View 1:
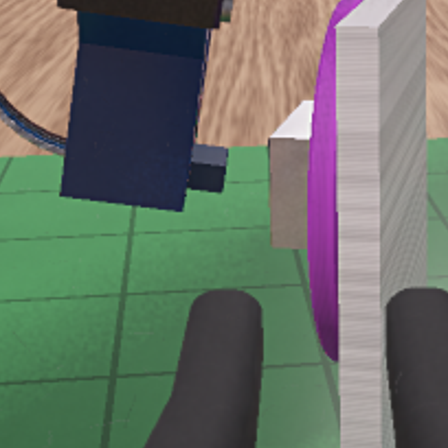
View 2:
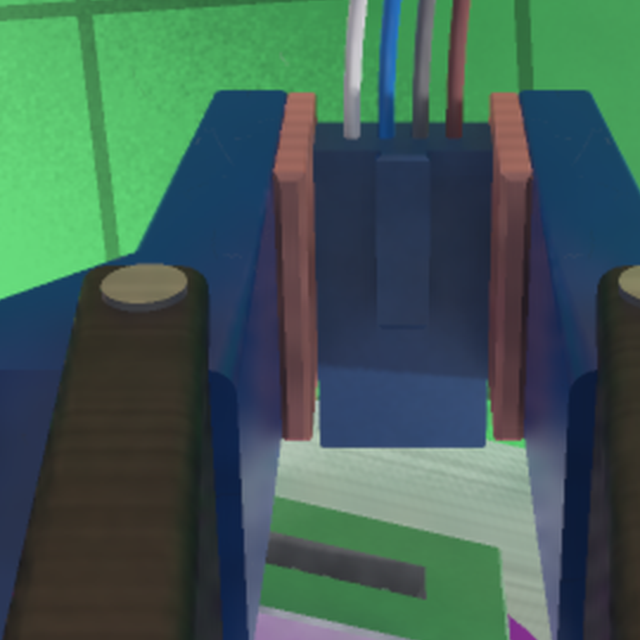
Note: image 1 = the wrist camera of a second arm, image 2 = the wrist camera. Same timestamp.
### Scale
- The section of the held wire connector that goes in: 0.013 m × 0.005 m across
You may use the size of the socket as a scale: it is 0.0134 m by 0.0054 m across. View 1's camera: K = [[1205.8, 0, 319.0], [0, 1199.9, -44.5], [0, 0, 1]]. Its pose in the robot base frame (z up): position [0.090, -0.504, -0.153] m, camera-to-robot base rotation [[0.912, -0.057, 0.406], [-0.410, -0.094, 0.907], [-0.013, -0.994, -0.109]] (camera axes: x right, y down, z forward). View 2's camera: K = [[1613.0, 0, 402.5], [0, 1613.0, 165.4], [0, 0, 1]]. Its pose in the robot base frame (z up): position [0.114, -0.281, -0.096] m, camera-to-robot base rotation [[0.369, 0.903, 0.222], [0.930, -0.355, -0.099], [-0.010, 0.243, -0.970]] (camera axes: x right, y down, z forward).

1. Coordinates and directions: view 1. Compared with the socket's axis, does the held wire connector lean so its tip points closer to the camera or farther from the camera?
farther
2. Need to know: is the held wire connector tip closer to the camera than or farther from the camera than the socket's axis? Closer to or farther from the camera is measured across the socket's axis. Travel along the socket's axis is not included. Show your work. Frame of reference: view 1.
View 1: tip at (226, 170), socket at (286, 169)
View 2: tip at (402, 432), socket at (345, 564)
Let g be the gap along the axis, d the offset away from view 1's camera, and s the offset downward in view 1
s ≈ 0.5 mm
In view 1 it looks 11.0 mm out along the axis: 0.98 g - 0.22 d = 11.0
In view 2 it looks 1.8 mm across the axis (right is positive): 0.93 d - 0.36 s = 1.8
Solving: g = 11.7 mm, d = 2.1 mm
Answer: farther
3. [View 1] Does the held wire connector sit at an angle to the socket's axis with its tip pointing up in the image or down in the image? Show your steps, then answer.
Tip at (226, 170)
10 mm back along its center line: (171, 162)
If it were straight, that would be at (173, 167)
The difference has a component of 4.7 px up in the image
At about 5.53 px/mm, that's 4.7 / 5.53 = 0.8 mm
Its tail end leans asin(0.8 / 10) = 5° that way, so its tip points down in the image
Answer: down
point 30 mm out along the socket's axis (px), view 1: (127, 162)
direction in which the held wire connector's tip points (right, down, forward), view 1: [0.99, 0.14, 0.06]
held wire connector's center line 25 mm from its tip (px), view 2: (402, 142)
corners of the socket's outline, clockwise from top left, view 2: (267, 530), (425, 566), (426, 599), (261, 562)
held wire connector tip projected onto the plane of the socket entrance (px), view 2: (368, 563)
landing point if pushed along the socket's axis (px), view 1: (289, 172)
